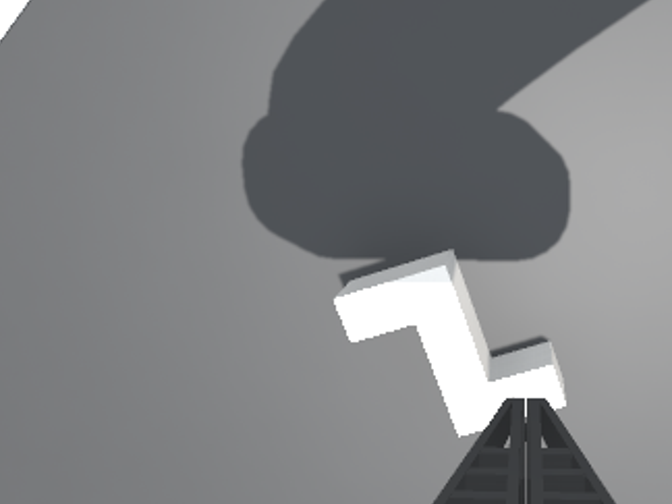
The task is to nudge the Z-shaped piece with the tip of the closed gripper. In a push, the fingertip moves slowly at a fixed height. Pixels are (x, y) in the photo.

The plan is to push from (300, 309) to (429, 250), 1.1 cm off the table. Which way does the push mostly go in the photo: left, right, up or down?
right

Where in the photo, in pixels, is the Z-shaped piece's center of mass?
(455, 341)

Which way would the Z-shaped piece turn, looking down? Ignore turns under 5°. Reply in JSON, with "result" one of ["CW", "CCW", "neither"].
{"result": "CW"}
